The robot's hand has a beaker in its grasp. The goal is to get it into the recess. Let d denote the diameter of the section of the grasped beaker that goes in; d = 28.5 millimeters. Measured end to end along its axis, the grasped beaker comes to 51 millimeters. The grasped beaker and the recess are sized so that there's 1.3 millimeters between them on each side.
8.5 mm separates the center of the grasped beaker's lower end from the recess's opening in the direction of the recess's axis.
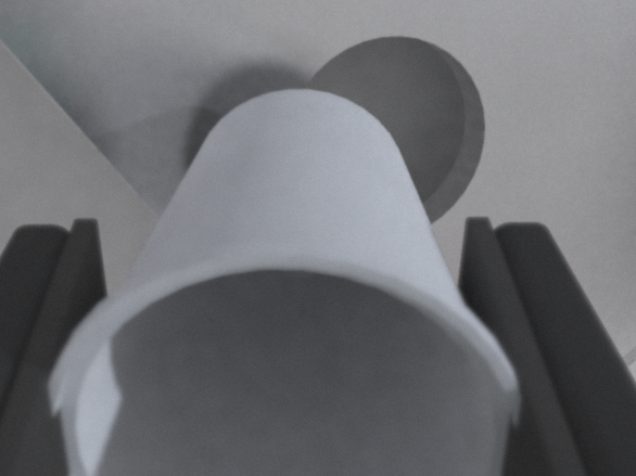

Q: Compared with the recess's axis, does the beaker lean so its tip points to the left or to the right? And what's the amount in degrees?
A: 17 degrees right
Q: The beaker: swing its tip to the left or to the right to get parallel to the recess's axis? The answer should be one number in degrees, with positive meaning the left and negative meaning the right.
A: 17
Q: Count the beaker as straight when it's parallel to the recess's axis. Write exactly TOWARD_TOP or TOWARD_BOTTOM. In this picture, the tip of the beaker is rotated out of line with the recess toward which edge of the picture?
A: TOWARD_TOP
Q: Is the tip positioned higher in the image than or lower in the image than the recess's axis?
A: lower
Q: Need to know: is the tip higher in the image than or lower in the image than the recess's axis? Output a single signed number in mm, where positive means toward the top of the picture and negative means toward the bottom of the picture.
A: -2.9
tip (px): (299, 189)
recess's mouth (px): (387, 143)
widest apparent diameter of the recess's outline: 214 px
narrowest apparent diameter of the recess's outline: 189 px
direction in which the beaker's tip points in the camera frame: [0.03, -0.46, 0.89]
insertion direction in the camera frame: [-0.27, -0.32, 0.91]
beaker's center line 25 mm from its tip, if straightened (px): (362, 262)
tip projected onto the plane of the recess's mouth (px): (283, 170)
